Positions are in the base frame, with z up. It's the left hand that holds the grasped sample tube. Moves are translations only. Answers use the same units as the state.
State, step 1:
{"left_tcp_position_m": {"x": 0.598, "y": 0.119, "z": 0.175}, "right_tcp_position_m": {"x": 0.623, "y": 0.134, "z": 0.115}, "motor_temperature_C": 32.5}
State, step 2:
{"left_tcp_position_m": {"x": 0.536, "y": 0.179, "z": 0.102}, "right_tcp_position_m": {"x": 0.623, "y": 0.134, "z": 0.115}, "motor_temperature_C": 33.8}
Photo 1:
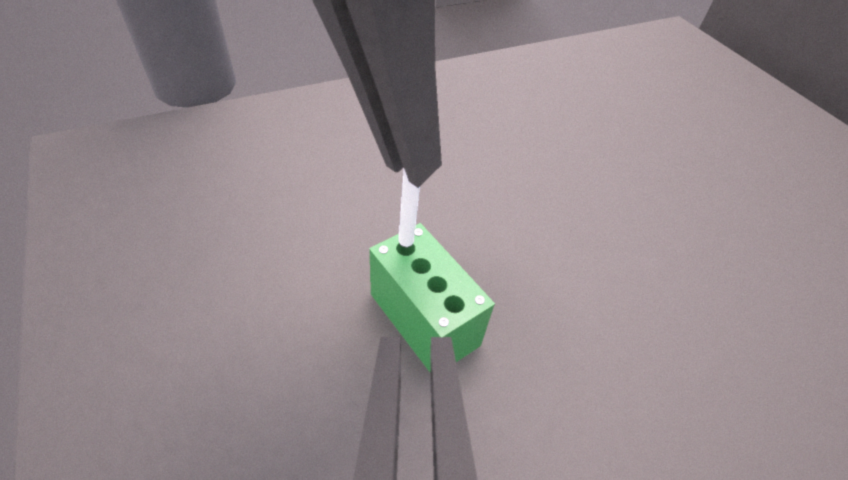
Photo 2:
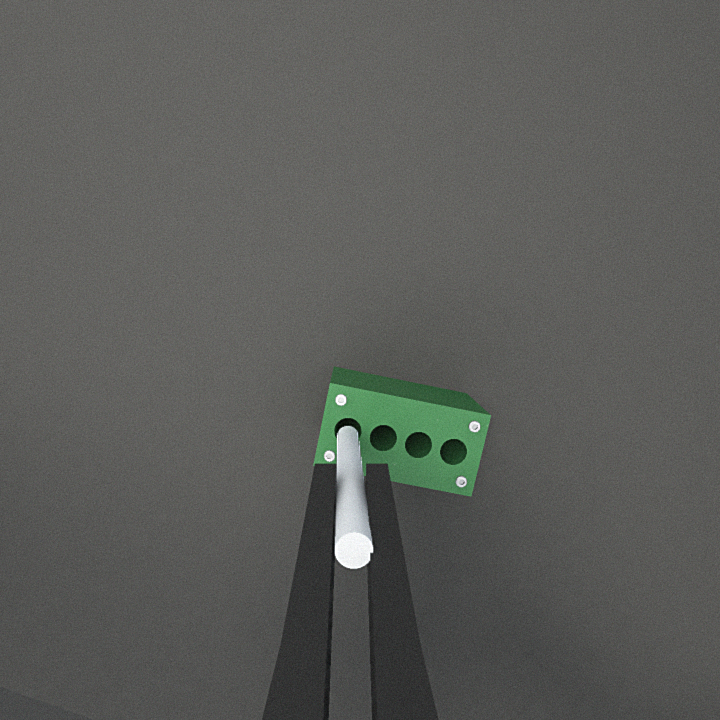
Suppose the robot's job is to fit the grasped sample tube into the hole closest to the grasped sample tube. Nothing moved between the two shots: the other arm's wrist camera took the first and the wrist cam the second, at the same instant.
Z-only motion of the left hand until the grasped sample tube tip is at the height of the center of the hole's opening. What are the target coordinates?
{"x": 0.536, "y": 0.179, "z": 0.096}
